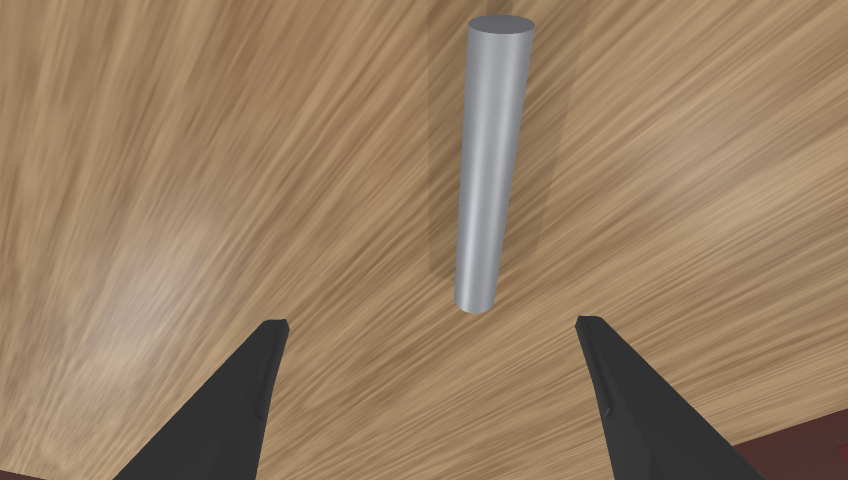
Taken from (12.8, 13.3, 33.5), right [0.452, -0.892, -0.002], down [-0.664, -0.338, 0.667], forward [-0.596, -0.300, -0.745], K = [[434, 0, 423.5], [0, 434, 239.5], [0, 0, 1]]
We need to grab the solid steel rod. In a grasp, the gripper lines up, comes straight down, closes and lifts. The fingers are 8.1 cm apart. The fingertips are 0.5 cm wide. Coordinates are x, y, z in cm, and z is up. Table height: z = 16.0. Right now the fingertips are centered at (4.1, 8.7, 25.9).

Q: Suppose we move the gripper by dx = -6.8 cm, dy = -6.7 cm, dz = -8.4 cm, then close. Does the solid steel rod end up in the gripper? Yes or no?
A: No

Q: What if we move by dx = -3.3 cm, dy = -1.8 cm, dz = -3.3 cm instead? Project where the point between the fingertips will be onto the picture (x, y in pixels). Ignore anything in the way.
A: (433, 312)

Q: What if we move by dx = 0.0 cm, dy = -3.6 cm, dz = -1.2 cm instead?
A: (528, 323)
